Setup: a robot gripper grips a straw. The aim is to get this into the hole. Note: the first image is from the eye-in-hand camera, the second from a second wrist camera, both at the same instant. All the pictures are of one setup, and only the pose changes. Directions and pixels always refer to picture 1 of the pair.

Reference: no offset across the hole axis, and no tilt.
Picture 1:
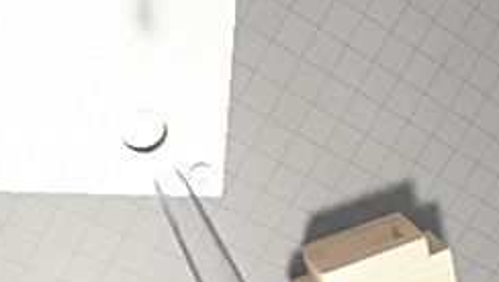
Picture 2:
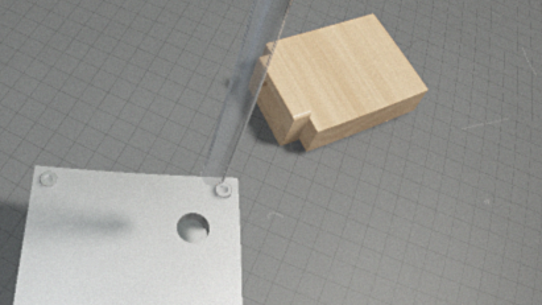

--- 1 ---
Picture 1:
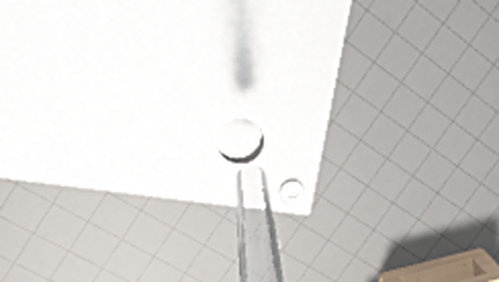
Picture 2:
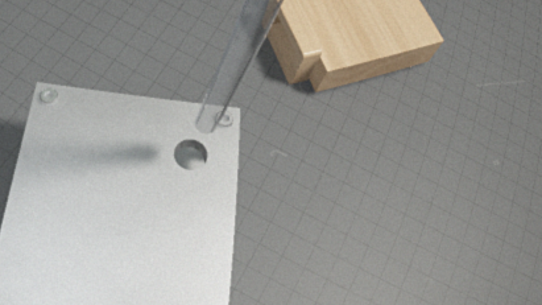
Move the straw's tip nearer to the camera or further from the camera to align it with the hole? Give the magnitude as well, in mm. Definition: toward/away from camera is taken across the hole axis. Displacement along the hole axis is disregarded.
Nearer, 0.6 mm

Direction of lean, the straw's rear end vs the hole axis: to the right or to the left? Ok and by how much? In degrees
Left, 6°
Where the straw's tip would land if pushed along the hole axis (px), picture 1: (235, 146)
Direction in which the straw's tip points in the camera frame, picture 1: [-0.21, -0.44, 0.87]
